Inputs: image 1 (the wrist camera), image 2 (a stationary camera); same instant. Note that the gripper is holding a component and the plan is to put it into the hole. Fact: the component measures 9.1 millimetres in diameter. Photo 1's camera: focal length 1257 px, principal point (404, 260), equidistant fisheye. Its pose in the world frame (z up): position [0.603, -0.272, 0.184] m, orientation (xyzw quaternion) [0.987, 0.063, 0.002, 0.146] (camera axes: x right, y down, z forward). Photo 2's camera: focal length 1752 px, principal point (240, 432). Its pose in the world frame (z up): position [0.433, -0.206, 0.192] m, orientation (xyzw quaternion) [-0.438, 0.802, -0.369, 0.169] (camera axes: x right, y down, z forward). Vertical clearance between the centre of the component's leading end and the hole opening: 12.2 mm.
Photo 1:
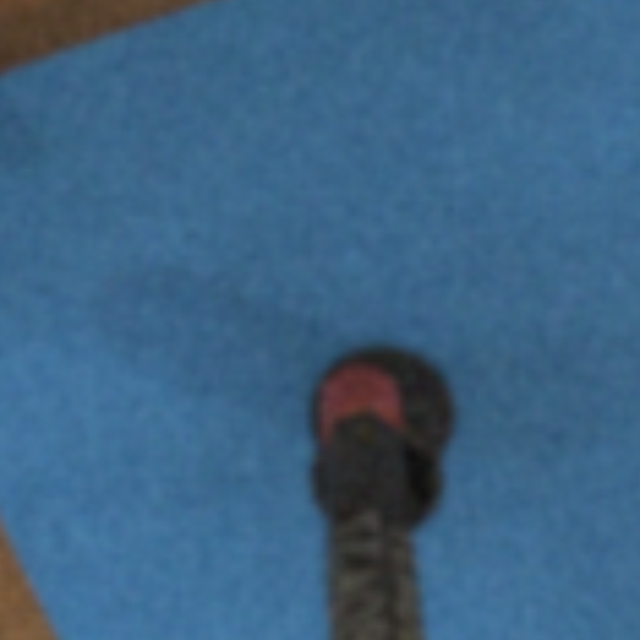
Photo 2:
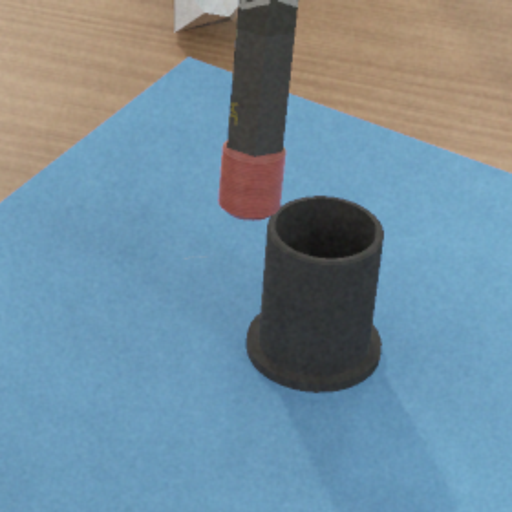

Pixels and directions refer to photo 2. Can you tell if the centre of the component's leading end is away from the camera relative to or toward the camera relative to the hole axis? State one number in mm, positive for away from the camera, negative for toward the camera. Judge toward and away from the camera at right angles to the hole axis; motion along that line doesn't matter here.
-14
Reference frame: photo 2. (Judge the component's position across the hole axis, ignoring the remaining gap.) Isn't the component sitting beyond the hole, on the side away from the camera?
No
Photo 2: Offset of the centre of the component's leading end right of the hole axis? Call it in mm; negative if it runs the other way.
-12
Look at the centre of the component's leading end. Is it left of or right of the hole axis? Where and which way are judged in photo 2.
Left
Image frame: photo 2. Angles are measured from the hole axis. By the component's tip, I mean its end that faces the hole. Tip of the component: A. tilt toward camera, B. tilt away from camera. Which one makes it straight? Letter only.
B
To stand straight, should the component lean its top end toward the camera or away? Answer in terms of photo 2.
toward
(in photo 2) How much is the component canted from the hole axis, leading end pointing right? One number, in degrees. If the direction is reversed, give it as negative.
-1
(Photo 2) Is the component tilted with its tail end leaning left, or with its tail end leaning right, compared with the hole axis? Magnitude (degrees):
Right, 1 deg
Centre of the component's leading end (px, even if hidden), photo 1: (359, 395)
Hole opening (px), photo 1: (376, 484)
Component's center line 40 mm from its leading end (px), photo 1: (373, 600)
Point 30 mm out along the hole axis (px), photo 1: (367, 602)
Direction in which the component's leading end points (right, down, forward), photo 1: [-0.06, -0.39, 0.92]
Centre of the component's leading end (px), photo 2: (248, 209)
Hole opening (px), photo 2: (325, 228)
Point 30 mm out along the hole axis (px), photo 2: (343, 58)
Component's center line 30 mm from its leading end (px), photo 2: (267, 13)
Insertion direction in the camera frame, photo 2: [-0.05, 0.74, 0.67]
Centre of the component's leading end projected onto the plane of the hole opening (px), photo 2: (244, 275)
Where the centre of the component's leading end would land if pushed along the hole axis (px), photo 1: (364, 359)
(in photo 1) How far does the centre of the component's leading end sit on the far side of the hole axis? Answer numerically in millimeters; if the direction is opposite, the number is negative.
-18
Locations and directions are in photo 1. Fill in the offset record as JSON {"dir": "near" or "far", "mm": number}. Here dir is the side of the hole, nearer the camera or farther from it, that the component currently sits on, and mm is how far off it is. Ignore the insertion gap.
{"dir": "near", "mm": 18}
